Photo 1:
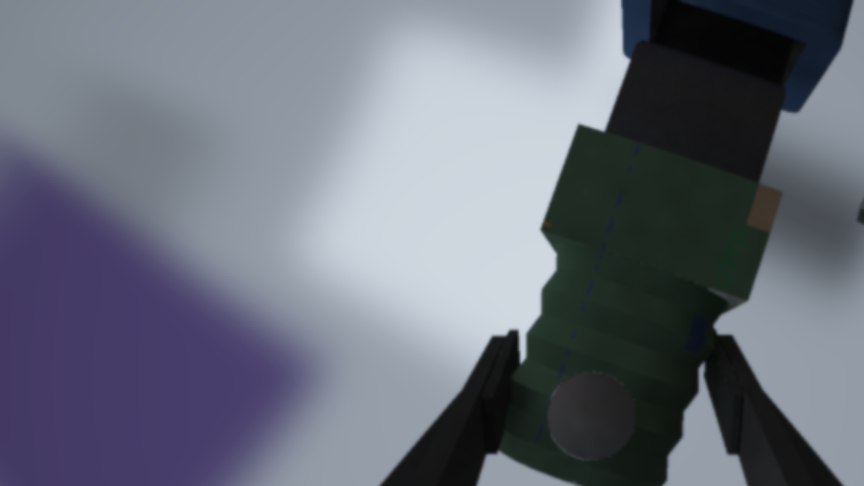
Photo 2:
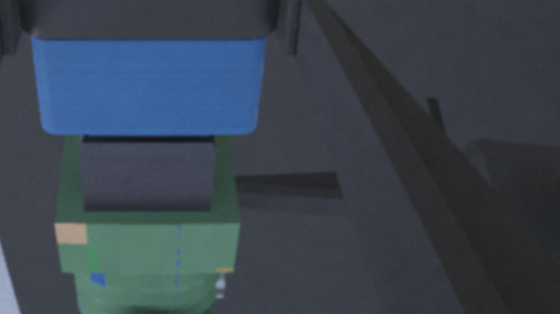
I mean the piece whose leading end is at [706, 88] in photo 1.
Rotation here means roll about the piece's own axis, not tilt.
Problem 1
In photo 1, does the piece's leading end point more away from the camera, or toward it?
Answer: Away
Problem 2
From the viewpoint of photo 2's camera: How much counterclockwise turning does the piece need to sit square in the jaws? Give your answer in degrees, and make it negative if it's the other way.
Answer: 1
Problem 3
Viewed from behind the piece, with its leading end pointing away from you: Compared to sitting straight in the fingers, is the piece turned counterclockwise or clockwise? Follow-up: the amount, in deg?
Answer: 1° counterclockwise
